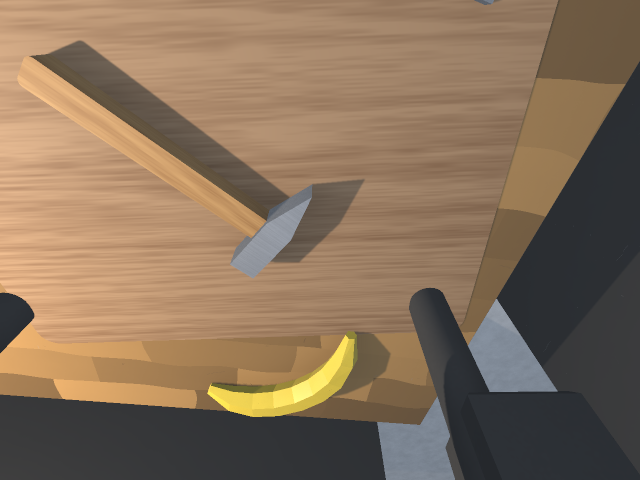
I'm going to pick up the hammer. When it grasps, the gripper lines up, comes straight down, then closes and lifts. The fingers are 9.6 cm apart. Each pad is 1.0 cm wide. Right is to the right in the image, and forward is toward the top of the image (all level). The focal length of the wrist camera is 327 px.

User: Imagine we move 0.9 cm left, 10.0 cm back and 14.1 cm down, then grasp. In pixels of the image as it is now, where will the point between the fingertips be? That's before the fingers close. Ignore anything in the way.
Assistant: (274, 269)

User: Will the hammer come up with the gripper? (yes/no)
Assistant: no
